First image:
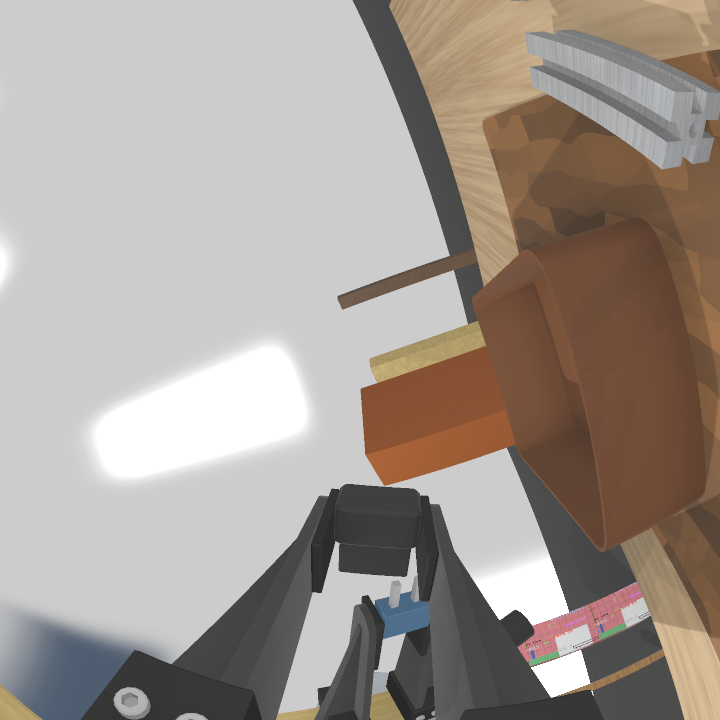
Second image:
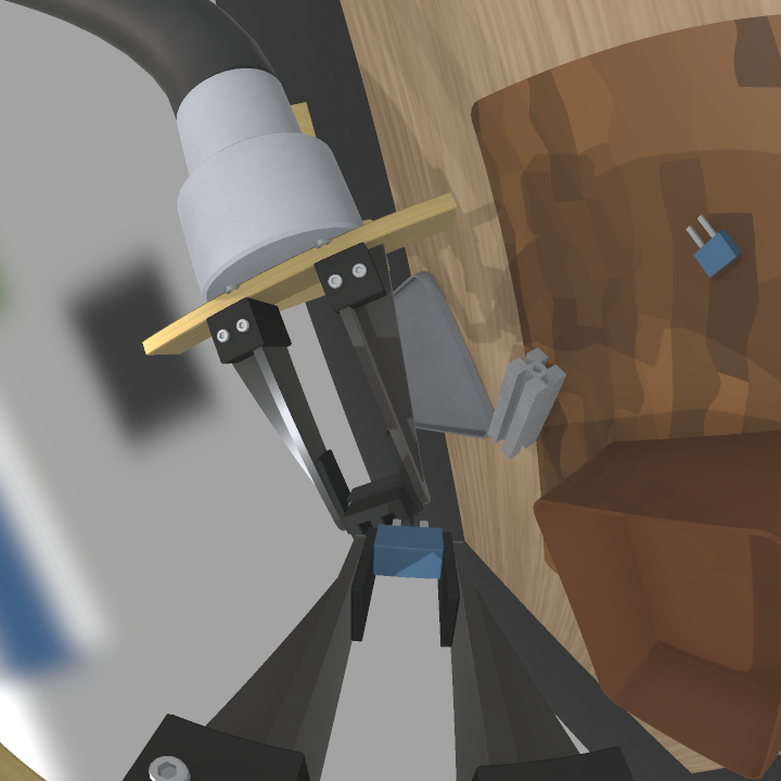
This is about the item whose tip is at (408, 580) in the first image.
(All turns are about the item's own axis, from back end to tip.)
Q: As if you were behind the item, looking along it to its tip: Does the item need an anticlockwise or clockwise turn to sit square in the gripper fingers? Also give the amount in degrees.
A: 0°
